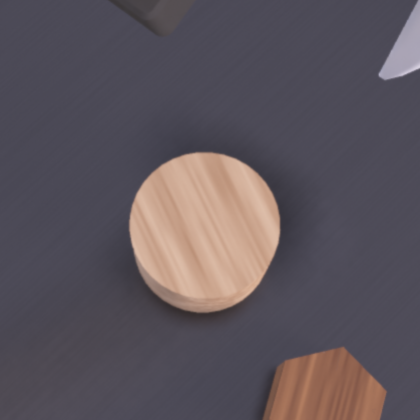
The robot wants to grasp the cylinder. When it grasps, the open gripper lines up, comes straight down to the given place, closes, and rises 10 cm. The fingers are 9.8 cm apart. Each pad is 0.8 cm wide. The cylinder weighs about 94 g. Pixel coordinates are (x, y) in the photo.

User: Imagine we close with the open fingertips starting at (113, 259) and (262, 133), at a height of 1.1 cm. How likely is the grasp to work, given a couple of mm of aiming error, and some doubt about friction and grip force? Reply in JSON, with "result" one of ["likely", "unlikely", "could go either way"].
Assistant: {"result": "could go either way"}
